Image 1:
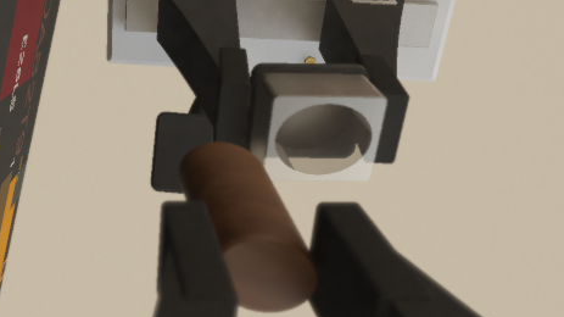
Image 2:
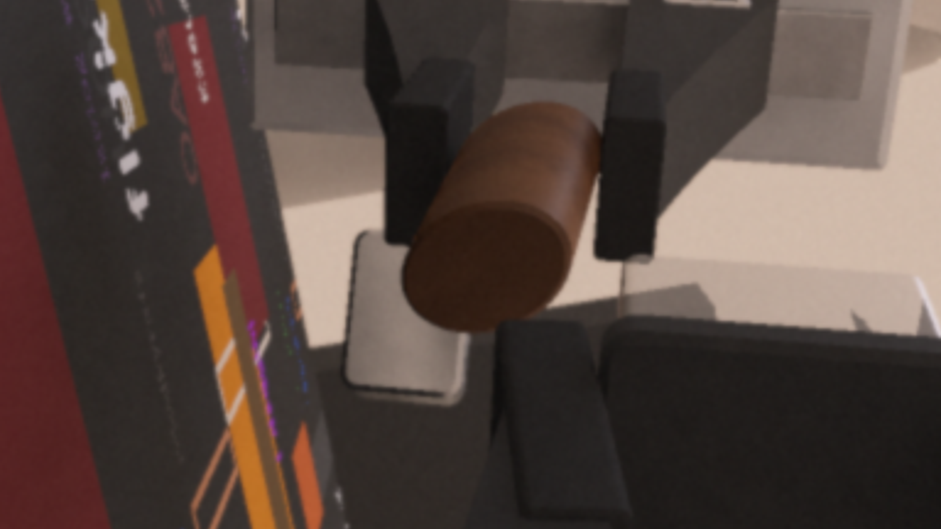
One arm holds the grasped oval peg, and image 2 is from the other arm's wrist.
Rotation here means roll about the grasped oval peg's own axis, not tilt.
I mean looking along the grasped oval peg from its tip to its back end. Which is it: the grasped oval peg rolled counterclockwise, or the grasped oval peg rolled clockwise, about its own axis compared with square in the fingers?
counterclockwise
